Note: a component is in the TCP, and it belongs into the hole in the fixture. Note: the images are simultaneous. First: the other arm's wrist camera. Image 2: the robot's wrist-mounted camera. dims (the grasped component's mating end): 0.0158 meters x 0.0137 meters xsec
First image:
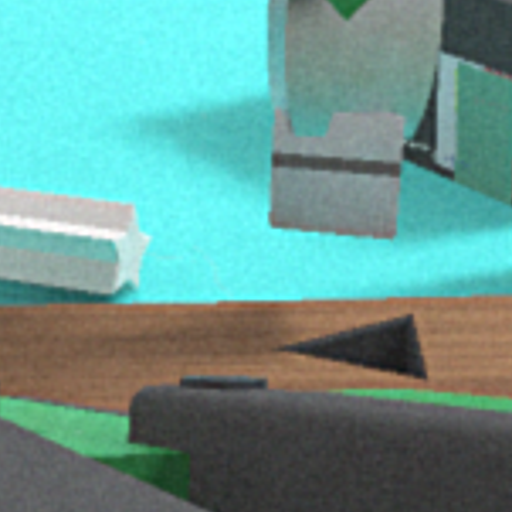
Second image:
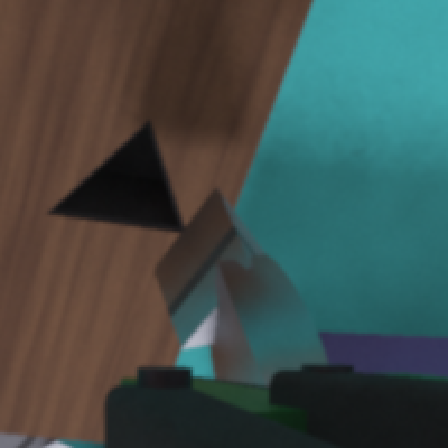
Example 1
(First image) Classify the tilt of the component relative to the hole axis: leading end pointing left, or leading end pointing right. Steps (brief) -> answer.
Leading end at (339, 228)
20 mm back along its center line: (350, 63)
If it were straight, that would be at (340, 68)
The difference has a component of 9.5 px right
At about 8.41 px/mm, that's 9.5 / 8.41 = 1.1 mm
Its back end leans asin(1.1 / 20) = 3° that way, so its leading end points left
Answer: Left

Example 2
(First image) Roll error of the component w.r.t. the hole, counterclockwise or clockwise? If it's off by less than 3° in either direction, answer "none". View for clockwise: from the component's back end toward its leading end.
Counterclockwise

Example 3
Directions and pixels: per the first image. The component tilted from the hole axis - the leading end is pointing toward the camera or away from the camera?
Toward

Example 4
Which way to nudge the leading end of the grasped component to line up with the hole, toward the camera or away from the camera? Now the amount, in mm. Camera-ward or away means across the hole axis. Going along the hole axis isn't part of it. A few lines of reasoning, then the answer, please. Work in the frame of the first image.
The first image: leading end at (339, 228), hole at (370, 347)
The second image: leading end at (211, 234), hole at (128, 190)
Let g be the gap along the axis, d the offset away from the first image's camera, and s the offset to the right in the first image
s ≈ -4.0 mm
In the first image it looks 14.4 mm out along the axis: 0.92 g + 0.39 d = 14.4
In the second image it looks 9.9 mm across the axis (right is positive): 0.9 d - 0.44 s = 9.9
Solving: g = 11.8 mm, d = 9.0 mm
Answer: Toward, 9.0 mm
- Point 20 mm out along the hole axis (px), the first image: (373, 188)
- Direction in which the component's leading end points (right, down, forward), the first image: [-0.04, 0.97, 0.26]
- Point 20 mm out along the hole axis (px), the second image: (143, 285)
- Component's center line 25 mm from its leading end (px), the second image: (269, 377)
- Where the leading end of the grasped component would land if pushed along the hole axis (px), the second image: (198, 181)
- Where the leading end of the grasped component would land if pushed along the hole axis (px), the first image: (338, 318)
